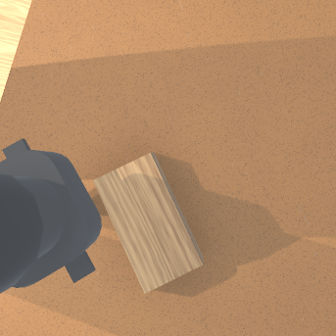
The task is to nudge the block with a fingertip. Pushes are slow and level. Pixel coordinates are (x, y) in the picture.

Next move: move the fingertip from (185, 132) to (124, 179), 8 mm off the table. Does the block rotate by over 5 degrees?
Yes.
